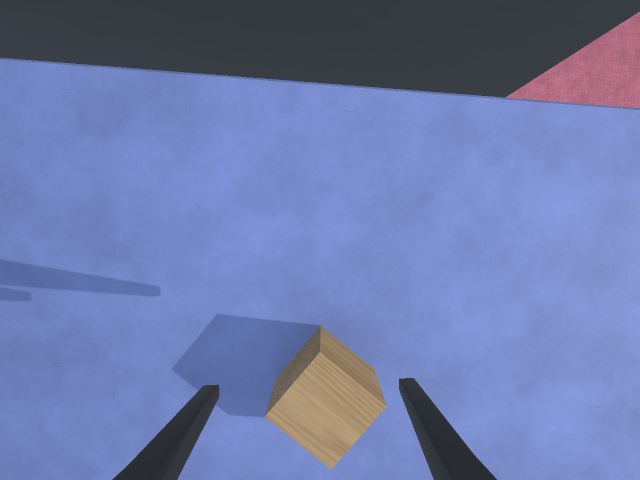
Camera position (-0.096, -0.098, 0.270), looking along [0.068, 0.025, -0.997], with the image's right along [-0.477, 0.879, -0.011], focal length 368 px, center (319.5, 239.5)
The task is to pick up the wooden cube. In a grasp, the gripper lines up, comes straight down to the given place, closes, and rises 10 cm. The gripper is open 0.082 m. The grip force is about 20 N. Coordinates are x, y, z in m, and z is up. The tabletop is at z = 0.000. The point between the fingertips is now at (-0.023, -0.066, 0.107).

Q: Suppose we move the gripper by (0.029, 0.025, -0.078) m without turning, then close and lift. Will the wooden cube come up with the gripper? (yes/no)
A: yes
